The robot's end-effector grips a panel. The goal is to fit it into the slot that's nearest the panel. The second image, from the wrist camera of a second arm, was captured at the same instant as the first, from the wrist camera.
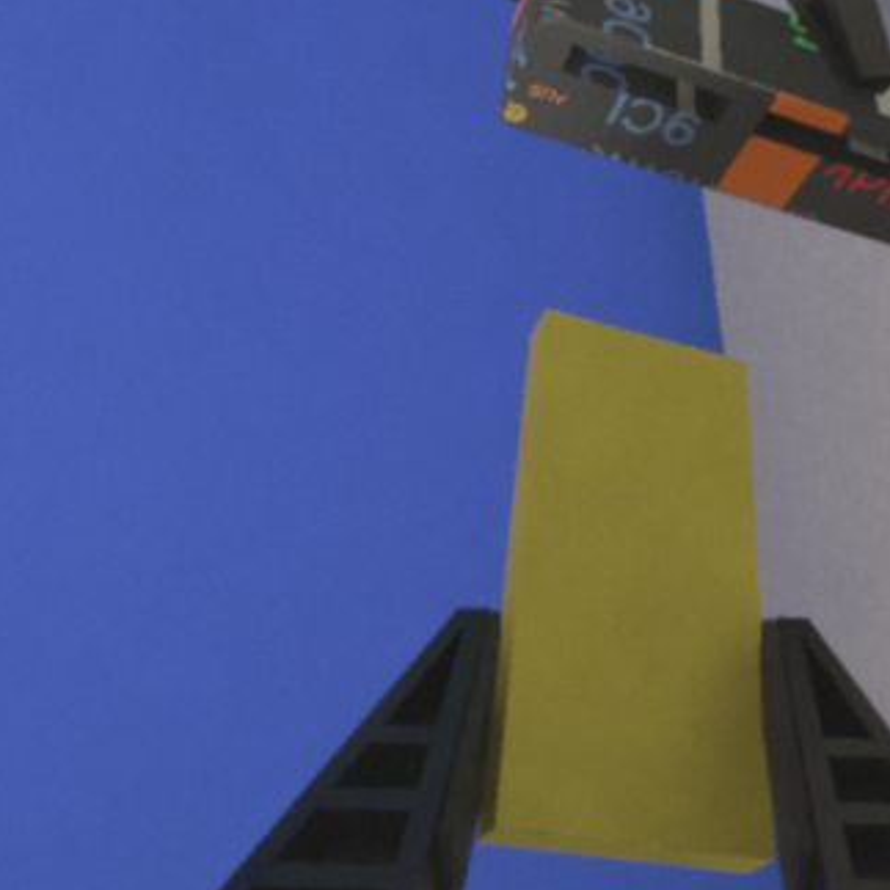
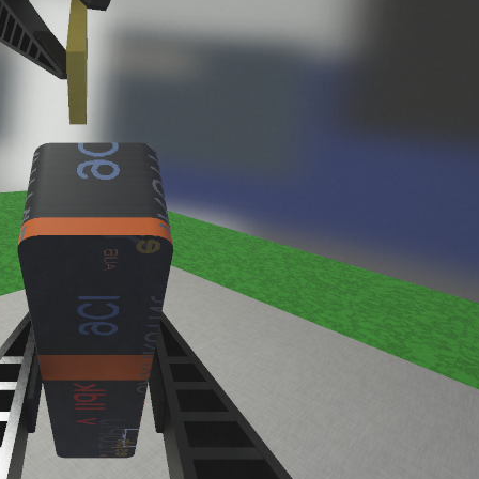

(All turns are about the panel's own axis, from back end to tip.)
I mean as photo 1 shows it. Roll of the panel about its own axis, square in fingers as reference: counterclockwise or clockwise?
clockwise

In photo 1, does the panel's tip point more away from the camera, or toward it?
away

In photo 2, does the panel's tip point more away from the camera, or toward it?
toward
